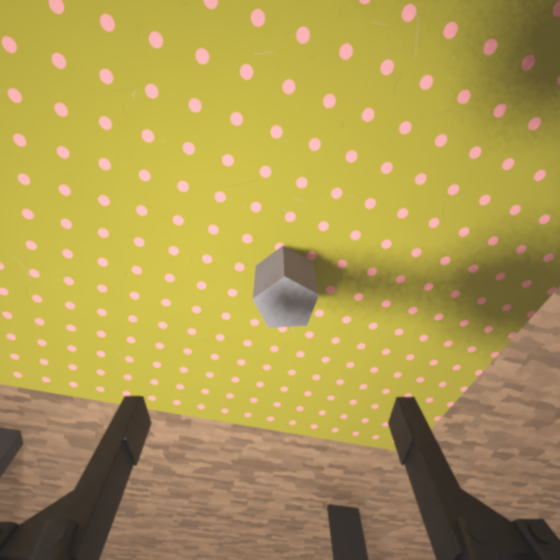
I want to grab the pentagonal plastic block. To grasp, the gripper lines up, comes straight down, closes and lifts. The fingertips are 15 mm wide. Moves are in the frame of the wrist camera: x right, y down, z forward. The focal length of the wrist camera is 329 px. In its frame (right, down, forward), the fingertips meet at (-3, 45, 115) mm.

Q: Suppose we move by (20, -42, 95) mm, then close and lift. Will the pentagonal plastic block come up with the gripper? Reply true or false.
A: true

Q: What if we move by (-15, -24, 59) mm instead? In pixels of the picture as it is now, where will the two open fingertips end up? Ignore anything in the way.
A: (164, 320) and (325, 321)

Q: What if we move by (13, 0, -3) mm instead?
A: (182, 413) and (431, 413)

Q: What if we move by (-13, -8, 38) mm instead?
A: (152, 359) and (335, 360)

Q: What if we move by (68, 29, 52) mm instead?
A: (324, 427) and (490, 427)
